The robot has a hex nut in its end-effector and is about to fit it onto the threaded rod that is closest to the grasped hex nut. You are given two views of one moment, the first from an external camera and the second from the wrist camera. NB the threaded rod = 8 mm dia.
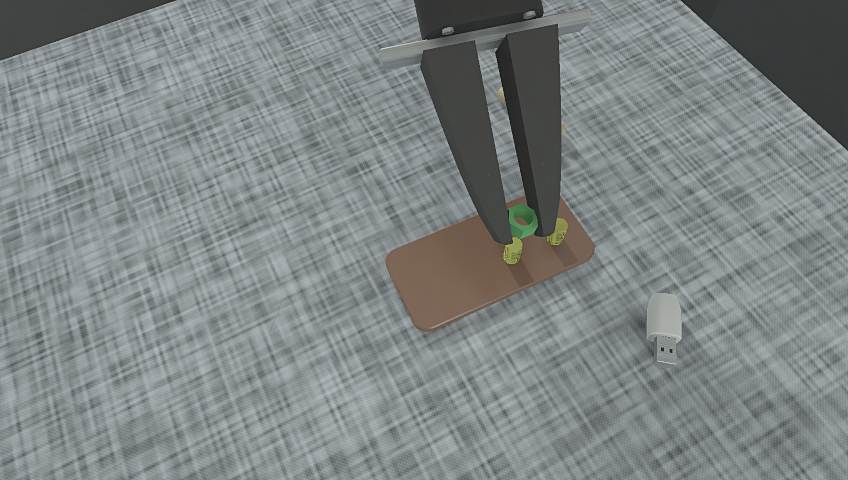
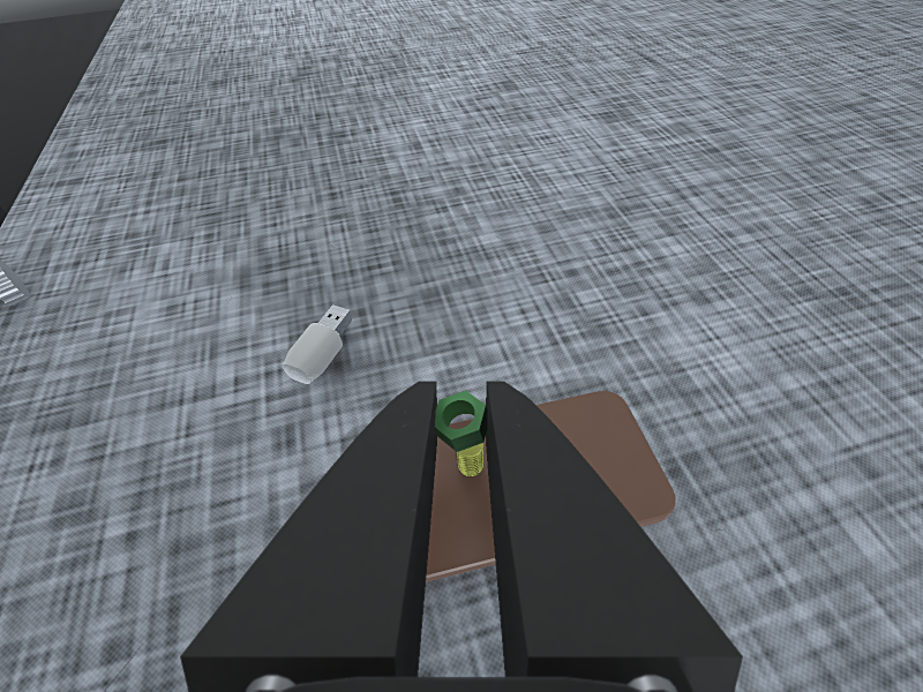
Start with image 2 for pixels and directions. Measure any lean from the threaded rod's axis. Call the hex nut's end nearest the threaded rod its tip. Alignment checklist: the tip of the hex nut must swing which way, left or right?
left

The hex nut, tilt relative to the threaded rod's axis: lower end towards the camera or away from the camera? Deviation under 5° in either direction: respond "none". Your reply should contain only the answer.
none
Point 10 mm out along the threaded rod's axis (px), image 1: [516, 233]
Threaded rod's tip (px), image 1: [514, 244]
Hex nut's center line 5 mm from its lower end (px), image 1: [522, 219]
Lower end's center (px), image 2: [464, 427]
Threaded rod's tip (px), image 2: [469, 444]
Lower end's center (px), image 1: [518, 225]
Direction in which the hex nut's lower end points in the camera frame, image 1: [-0.15, 0.50, 0.85]
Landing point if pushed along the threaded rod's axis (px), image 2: [465, 451]

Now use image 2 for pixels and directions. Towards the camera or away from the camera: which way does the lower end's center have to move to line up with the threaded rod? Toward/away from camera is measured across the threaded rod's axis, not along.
Away

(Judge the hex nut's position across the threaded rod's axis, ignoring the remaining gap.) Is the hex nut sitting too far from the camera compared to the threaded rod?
No
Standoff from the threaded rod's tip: 13.1 mm
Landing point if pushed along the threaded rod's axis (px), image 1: [515, 239]
